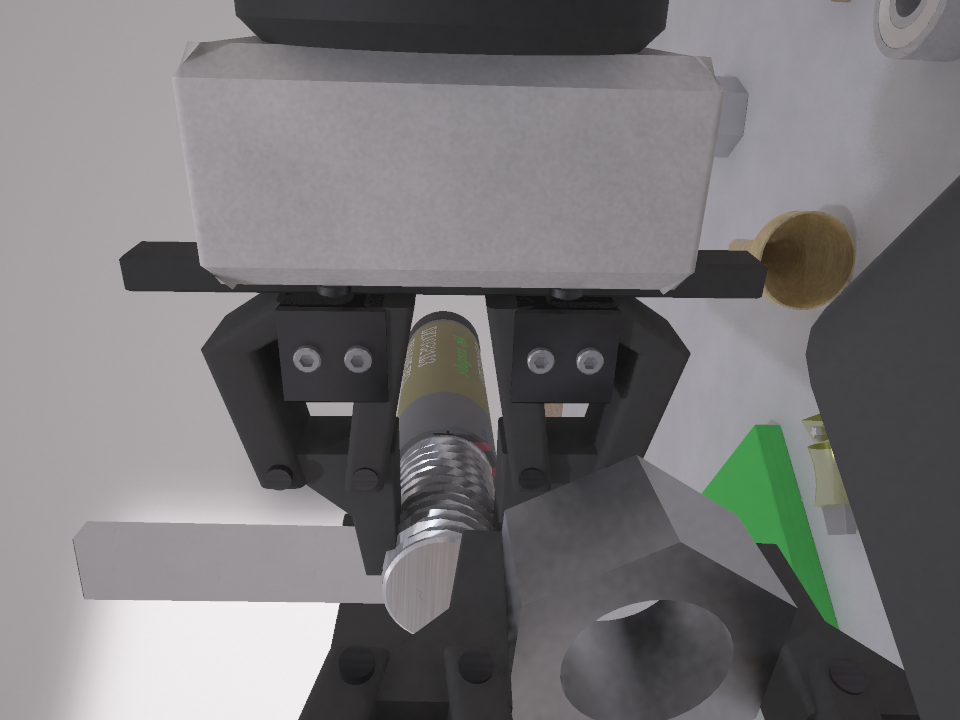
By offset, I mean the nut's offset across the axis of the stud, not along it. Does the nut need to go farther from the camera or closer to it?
Farther from the camera, by 7.8 mm.
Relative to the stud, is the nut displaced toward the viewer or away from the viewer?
Toward the viewer
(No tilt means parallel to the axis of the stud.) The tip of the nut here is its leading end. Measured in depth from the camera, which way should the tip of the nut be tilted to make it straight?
Away from the camera
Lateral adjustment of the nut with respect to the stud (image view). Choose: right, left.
Left
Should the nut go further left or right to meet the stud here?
left
